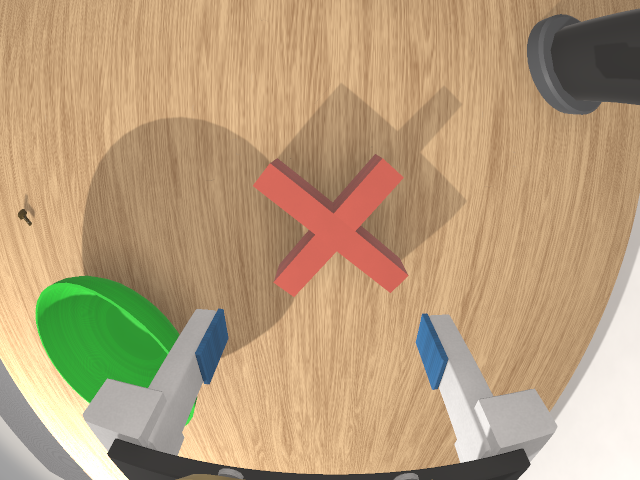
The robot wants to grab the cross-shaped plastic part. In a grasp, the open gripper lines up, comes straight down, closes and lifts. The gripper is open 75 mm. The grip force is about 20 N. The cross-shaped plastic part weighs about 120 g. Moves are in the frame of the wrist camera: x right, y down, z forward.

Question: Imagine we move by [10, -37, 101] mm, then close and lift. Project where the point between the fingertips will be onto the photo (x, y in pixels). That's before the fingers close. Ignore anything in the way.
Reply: [335, 234]

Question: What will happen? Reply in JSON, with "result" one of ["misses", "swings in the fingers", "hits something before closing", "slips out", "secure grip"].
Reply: {"result": "secure grip"}
